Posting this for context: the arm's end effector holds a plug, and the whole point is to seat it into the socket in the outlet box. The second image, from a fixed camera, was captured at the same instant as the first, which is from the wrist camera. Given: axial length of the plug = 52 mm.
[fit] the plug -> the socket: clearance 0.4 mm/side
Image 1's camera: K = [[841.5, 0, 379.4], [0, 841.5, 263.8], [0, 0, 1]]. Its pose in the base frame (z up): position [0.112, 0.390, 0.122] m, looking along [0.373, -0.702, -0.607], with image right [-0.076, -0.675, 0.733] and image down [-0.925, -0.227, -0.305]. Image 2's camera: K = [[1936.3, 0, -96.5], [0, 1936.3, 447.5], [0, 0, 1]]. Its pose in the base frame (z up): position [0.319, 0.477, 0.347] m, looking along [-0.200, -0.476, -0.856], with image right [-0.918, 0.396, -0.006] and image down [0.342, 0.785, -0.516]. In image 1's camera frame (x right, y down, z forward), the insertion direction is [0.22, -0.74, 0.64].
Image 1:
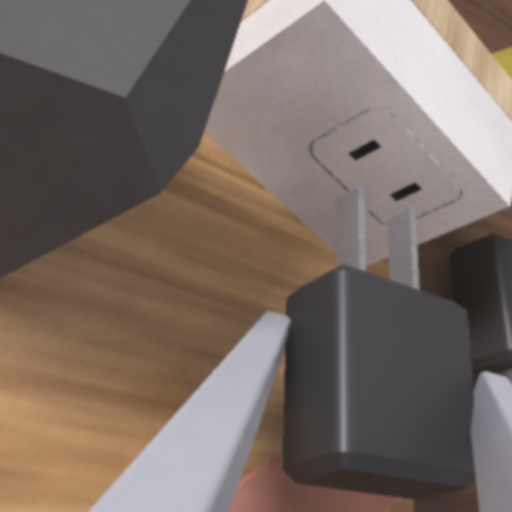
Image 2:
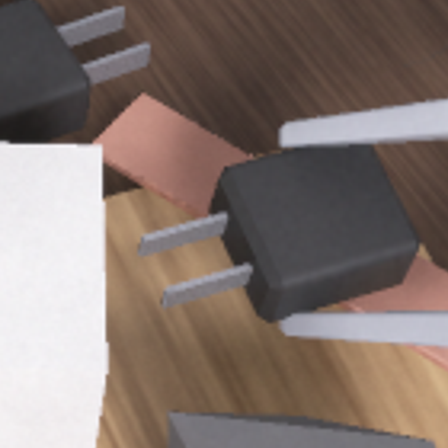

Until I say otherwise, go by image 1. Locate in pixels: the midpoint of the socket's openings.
(385, 171)
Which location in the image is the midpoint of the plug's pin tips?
(376, 203)
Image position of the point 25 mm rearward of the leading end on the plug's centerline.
(379, 327)
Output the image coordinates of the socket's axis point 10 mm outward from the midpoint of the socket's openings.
(374, 206)
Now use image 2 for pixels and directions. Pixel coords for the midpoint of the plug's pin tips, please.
(151, 272)
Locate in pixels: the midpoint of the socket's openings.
(97, 272)
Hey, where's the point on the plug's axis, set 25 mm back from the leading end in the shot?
(264, 240)
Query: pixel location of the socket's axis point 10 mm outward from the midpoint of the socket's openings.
(146, 273)
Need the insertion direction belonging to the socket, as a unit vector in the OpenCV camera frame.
[-1.00, -0.03, 0.02]
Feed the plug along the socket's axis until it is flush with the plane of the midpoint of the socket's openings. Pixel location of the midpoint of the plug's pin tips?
(97, 271)
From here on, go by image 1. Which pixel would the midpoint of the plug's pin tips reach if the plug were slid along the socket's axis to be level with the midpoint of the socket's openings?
(388, 164)
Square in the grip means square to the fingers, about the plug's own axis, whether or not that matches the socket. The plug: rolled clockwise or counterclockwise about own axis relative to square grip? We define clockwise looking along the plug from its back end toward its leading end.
Clockwise
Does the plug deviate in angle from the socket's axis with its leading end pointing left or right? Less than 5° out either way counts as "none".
Left
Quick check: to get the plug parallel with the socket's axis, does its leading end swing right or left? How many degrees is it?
17° right
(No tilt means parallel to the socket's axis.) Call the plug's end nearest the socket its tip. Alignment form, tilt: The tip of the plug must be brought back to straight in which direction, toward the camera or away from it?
The tip must be brought back 12° away from the camera.
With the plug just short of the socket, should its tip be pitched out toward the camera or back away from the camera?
Back away from the camera
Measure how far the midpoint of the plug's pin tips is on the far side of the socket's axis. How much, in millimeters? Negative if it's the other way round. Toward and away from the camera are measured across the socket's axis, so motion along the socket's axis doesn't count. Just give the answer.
-2
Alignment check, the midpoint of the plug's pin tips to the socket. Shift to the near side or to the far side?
Far side
